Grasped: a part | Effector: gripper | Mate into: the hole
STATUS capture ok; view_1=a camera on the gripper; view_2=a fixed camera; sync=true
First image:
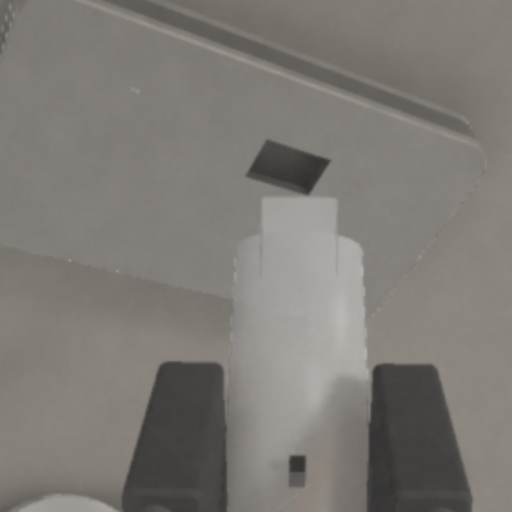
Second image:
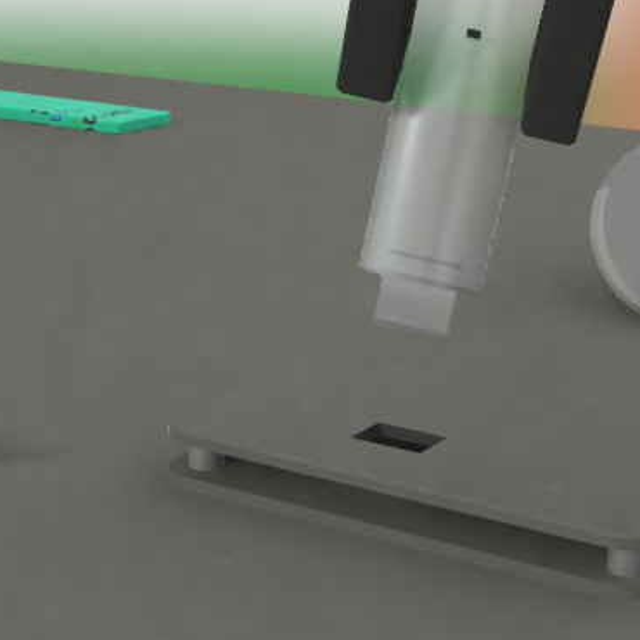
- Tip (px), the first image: (299, 211)
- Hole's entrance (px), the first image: (288, 168)
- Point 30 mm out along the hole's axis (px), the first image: (324, 304)
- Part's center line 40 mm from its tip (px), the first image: (297, 479)
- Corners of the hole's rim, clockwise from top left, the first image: (266, 139), (331, 160), (308, 196), (244, 176)
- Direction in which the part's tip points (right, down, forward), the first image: [0.01, -0.80, 0.60]
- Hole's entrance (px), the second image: (398, 437)
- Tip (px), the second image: (409, 329)
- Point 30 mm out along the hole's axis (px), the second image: (403, 234)
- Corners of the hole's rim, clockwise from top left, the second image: (349, 437), (378, 422), (447, 437), (419, 453)
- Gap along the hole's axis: 1.8 cm
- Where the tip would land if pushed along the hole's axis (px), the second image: (406, 454)
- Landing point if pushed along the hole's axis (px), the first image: (278, 133)
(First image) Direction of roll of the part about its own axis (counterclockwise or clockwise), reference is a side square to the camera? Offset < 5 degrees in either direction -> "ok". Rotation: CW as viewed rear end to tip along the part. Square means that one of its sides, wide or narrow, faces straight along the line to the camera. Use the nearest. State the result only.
ok
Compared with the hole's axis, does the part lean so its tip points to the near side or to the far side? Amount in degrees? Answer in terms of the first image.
Near side, 6 degrees
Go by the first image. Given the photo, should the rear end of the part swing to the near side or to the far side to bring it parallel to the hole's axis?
Near side
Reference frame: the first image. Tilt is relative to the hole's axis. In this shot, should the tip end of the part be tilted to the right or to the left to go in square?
It should be tilted to the left.
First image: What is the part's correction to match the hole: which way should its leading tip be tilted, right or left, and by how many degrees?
Left, 12 degrees
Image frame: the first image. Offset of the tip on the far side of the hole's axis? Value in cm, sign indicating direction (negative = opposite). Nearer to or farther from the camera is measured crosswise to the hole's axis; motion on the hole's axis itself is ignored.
-0.7
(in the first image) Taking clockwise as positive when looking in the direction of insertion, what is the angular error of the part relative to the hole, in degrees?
-28°
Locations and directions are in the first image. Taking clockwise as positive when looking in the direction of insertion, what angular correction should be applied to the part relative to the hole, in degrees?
28°
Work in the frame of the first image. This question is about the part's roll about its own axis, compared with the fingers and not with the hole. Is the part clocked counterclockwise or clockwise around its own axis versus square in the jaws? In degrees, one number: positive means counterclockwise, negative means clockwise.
0
